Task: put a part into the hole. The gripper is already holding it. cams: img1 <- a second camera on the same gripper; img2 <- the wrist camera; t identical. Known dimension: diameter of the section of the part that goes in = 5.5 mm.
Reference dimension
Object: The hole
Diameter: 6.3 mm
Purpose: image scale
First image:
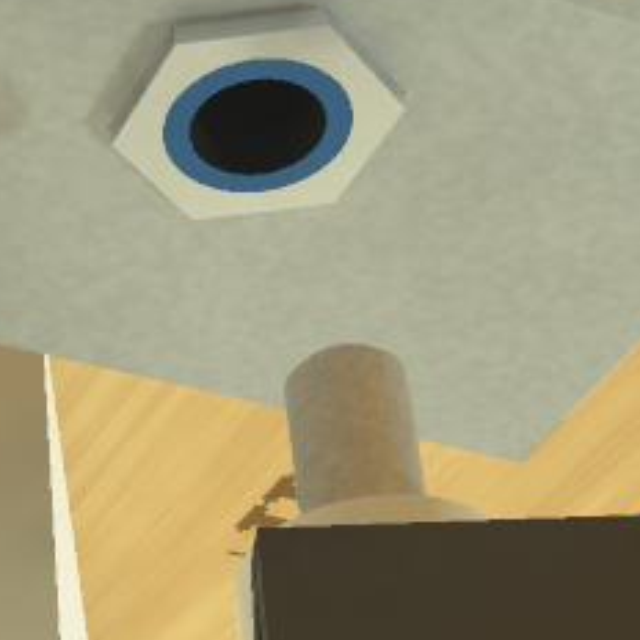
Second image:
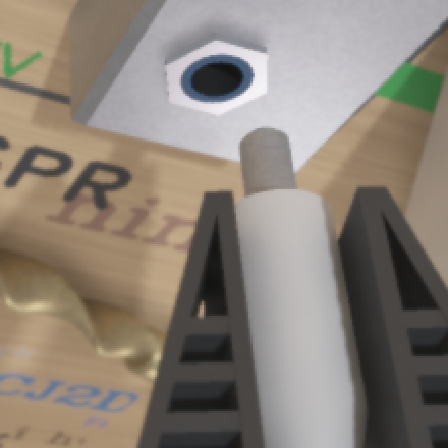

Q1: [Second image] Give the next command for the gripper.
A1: Move the part 4.3 mm left and 2.4 mm away from the camera. Then guide it straight in.
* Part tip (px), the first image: [343, 370]
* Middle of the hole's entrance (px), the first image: [257, 127]
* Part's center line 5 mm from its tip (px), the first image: [356, 460]
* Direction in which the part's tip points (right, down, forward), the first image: [-0.03, -0.86, 0.51]
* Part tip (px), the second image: [263, 138]
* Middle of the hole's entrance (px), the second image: [217, 79]
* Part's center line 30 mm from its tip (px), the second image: [298, 389]
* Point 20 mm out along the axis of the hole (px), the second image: [233, 221]
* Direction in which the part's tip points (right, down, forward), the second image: [-0.02, -0.86, 0.52]
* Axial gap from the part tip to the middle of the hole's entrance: 11.3 mm
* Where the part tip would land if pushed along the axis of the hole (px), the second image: [252, 60]
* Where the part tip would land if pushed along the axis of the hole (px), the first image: [318, 180]
